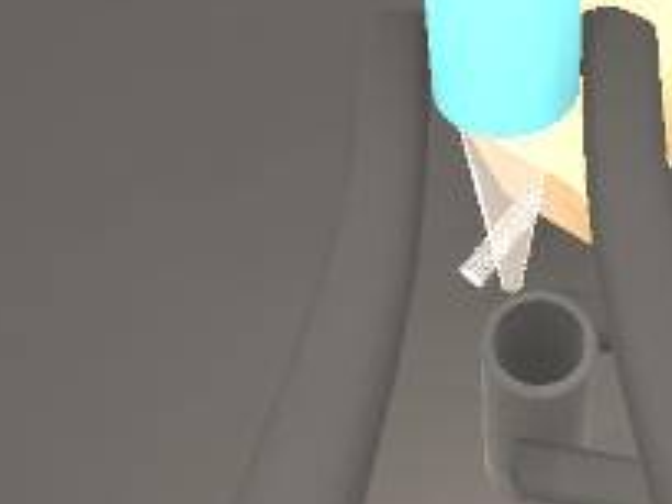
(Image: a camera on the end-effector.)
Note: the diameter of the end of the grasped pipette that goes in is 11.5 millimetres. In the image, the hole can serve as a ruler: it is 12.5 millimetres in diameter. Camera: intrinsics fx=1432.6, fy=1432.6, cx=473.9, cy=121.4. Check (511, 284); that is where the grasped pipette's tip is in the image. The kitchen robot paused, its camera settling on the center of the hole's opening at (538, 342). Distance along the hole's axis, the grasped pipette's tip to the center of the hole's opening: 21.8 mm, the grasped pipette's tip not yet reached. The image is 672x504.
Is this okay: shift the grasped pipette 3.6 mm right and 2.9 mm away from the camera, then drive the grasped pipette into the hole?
No. Tilt the grasped pipette's back end 11 deg toward the camera, pivoting on its tip. Then make that move, and push it straight in.
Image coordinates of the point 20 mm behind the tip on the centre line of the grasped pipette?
(508, 171)
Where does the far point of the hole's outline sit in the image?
(539, 300)
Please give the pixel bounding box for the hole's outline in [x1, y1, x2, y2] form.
[492, 300, 585, 385]
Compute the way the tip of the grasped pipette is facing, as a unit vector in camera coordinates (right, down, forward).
[0.04, 0.71, 0.71]
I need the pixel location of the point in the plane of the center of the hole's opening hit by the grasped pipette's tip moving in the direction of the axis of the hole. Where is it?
(511, 360)
